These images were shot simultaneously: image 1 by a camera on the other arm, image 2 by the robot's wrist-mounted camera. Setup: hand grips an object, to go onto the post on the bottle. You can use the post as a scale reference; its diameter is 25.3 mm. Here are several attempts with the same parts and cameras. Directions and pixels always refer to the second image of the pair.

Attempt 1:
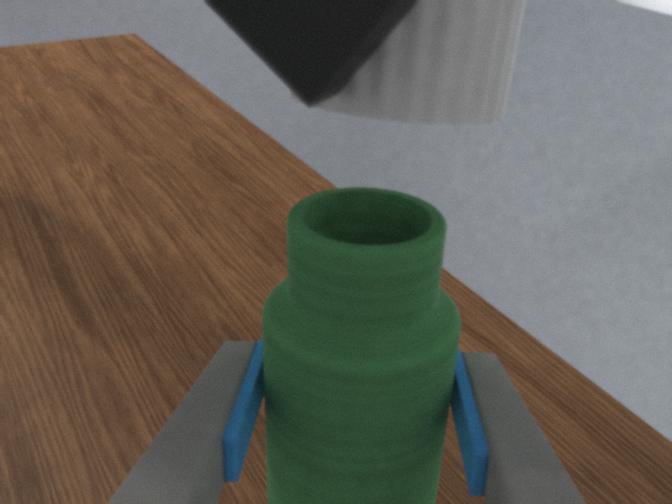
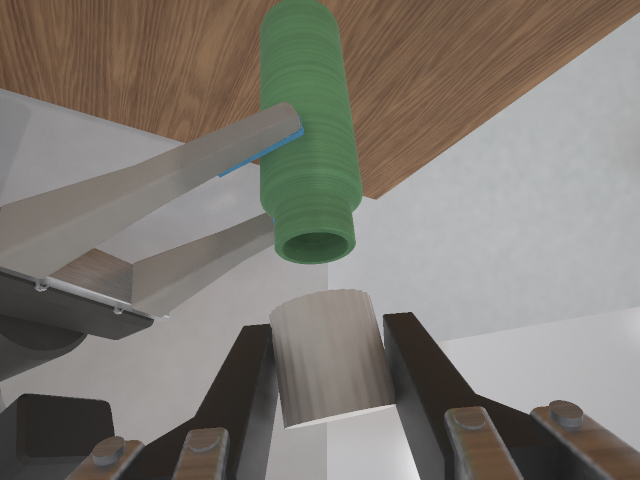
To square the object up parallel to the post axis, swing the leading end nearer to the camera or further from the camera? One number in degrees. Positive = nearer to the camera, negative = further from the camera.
-0.4
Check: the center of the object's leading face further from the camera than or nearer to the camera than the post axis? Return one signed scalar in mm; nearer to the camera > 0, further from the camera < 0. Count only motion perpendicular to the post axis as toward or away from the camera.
-3.4
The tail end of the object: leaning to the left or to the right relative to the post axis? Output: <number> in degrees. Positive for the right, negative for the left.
+6.7

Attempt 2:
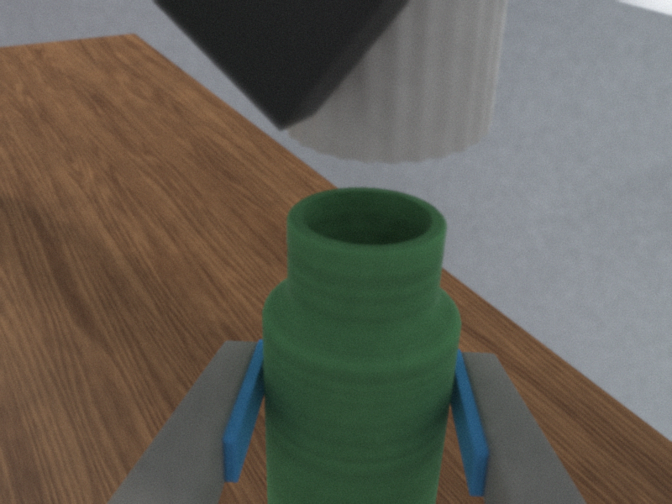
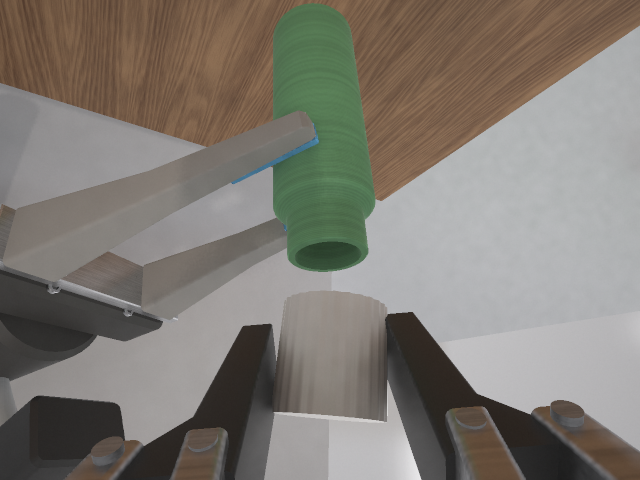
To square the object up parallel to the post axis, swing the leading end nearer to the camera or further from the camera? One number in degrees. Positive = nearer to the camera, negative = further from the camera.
-0.5
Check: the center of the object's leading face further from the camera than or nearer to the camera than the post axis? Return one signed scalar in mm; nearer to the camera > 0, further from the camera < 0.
-1.7
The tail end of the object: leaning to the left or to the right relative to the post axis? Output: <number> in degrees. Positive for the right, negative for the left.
-7.8

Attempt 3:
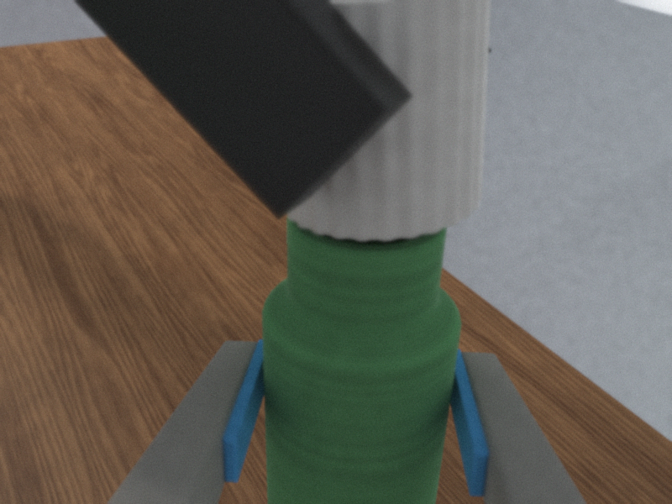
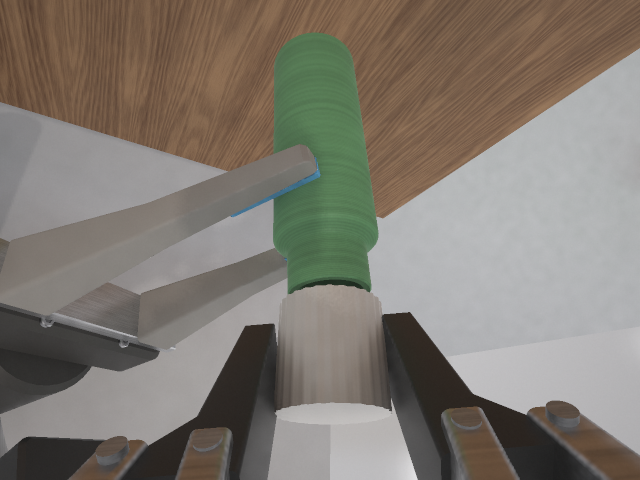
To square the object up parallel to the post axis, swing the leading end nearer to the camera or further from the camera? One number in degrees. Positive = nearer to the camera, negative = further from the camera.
+4.8
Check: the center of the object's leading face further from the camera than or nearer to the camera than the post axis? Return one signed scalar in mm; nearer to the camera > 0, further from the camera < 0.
-2.1
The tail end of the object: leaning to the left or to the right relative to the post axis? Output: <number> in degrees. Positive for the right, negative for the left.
-2.6

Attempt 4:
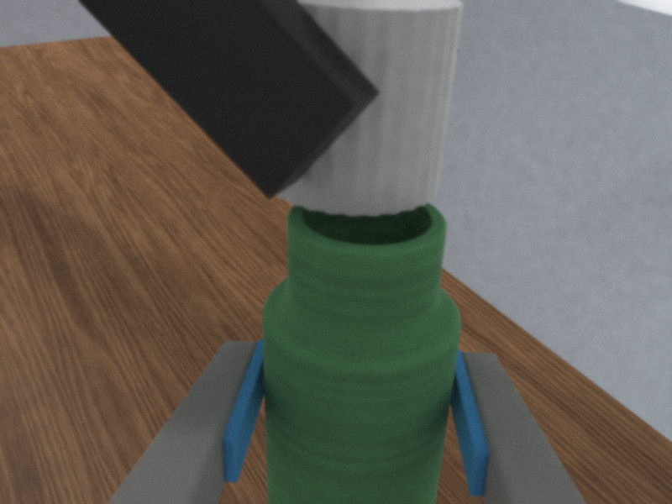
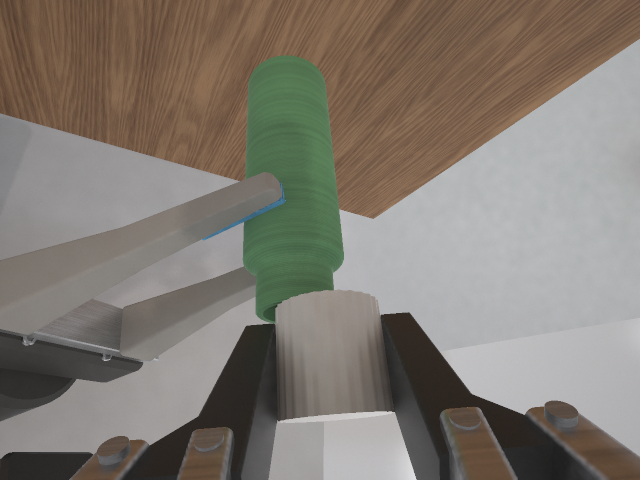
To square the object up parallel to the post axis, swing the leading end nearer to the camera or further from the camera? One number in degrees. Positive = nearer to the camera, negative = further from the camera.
-1.1
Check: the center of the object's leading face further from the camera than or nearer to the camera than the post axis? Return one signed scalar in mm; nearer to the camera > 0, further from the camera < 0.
+7.7
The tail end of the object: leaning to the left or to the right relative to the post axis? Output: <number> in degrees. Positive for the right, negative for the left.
+0.3
